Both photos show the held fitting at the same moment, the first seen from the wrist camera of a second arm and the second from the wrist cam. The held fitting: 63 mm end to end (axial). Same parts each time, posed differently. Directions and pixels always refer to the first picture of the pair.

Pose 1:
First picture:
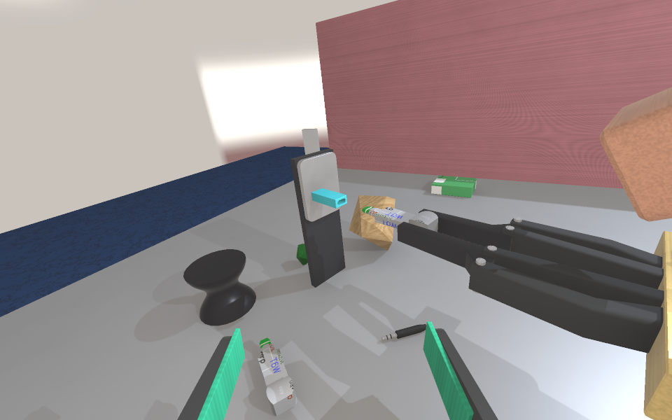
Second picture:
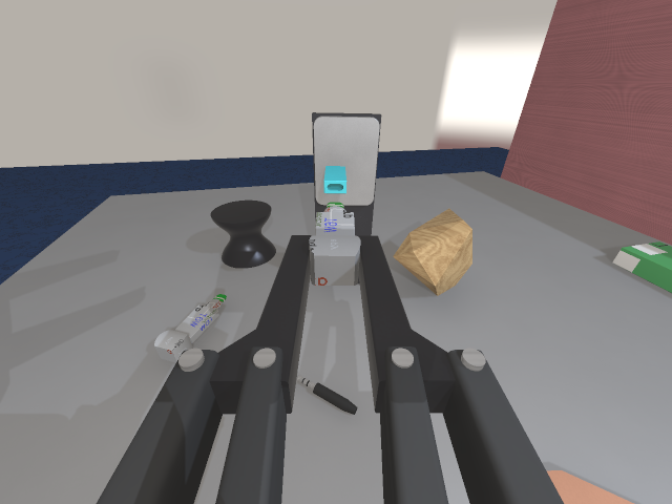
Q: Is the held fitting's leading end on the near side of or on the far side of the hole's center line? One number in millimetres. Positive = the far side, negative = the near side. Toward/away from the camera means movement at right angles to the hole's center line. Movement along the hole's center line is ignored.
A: 0.0

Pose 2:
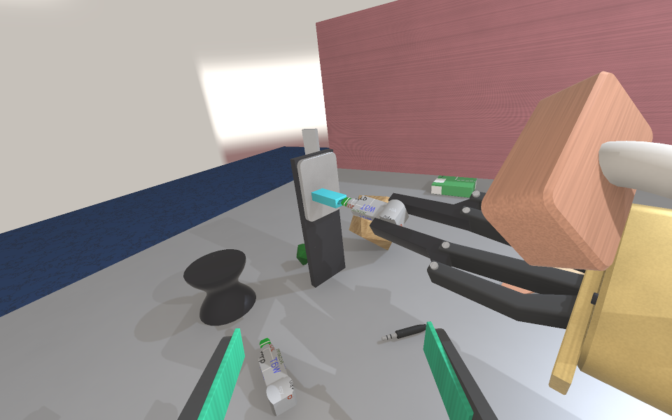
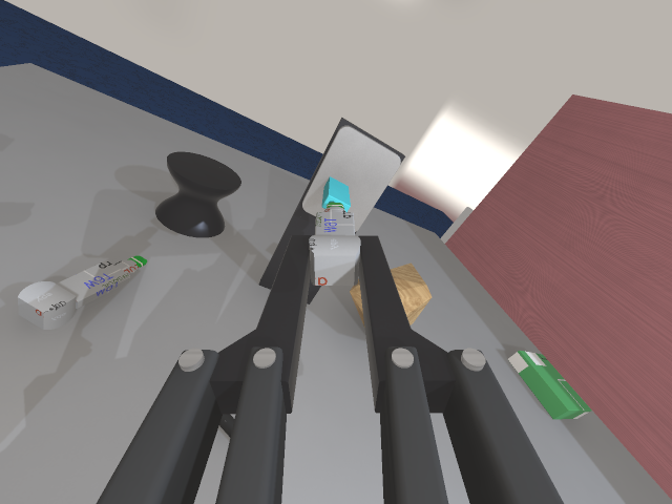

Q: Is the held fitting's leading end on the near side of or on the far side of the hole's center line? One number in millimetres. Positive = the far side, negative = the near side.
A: -3.3
